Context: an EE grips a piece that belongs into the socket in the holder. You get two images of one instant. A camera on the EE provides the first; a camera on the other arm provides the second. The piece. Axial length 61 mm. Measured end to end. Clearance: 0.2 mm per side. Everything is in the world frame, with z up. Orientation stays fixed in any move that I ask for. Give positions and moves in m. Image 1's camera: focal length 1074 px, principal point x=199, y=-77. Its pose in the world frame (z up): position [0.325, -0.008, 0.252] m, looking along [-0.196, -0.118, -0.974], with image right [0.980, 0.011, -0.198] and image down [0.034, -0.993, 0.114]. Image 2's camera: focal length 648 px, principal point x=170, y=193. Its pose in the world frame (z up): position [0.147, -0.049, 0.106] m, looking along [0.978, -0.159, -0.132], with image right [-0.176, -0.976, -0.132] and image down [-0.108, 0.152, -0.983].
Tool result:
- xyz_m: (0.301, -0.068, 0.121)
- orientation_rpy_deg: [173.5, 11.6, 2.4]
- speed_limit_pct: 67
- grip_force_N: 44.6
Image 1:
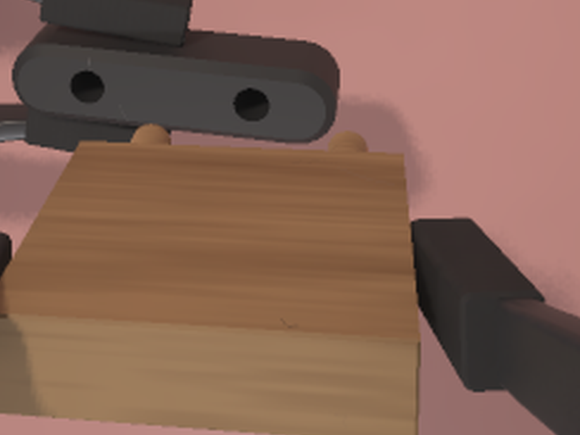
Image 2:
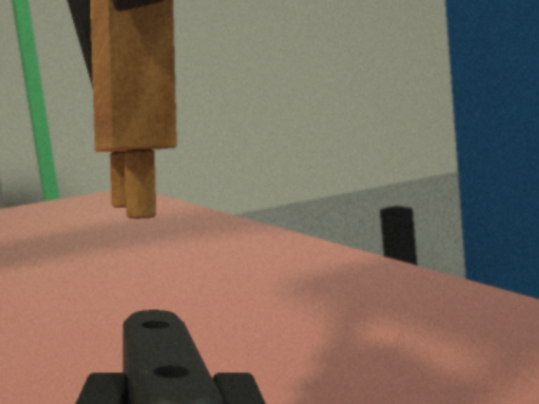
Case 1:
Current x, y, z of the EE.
(0.301, -0.068, 0.121)

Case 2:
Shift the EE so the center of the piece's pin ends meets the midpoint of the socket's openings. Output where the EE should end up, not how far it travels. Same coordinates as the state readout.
(0.281, -0.069, 0.094)
